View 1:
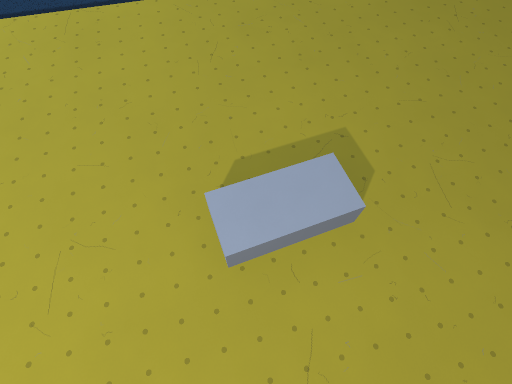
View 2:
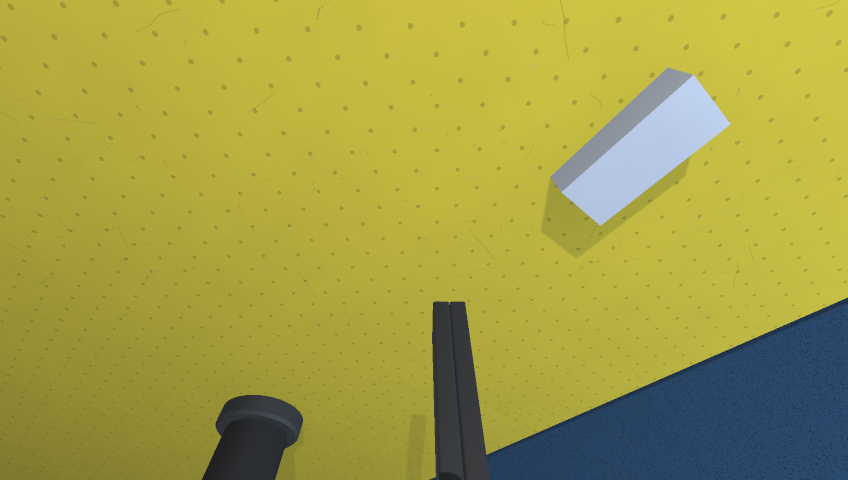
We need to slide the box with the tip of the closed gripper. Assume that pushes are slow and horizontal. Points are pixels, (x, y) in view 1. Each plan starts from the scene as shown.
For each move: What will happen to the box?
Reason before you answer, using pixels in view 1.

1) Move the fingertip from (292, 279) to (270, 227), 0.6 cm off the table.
Center of mass: (282, 208)
Looking along the push, its line passes 1.1 cm left of the center of mass.
Pushing on the left turns it clockwise.
Answer: It slides, and turns clockwise by about 20° (seen from above).

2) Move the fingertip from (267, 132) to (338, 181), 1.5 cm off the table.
Center of mass: (282, 208)
Looking along the push, its line passes 3.5 cm left of the center of mass.
Pushing on the left turns it clockwise.
Answer: It slides, and turns clockwise by about 30° (seen from above).

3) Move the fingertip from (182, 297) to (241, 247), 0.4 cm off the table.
Center of mass: (282, 208)
The line of the push goes through the center of mass.
That leaves almost no lever to turn it.
Answer: It slides along with almost no turn.

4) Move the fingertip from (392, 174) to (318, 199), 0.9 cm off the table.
Center of mass: (282, 208)
Looking along the push, its line passes 0.2 cm left of the center of mass.
That leaves almost no lever to turn it.
Answer: It slides along with almost no turn.
